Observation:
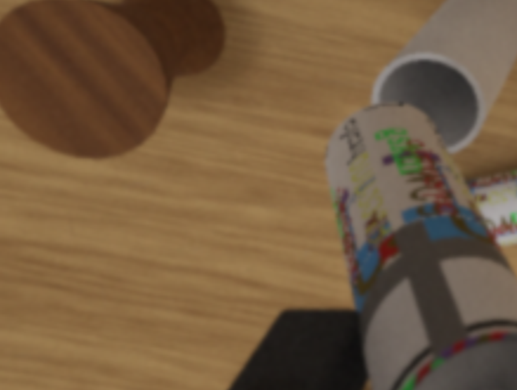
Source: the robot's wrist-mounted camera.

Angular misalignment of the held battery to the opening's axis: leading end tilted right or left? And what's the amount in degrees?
left, 27°
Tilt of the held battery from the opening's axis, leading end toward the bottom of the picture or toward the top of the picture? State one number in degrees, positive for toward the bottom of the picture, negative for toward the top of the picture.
1
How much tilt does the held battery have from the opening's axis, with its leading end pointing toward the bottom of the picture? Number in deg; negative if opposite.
1
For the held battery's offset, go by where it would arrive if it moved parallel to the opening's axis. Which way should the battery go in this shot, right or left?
It should go right.
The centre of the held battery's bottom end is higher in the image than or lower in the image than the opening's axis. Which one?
lower
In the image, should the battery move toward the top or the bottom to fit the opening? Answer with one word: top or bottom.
top
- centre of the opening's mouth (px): (428, 105)
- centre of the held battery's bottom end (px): (384, 152)
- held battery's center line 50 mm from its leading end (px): (448, 327)
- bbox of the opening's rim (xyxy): [378, 59, 478, 150]
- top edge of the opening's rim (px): (424, 59)
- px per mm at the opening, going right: 5.3
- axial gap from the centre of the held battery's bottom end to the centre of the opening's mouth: 16.8 mm
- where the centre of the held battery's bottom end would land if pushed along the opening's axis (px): (414, 110)
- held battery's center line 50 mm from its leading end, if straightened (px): (226, 372)
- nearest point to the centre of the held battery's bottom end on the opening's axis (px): (399, 147)
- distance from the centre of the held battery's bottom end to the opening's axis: 2.9 mm
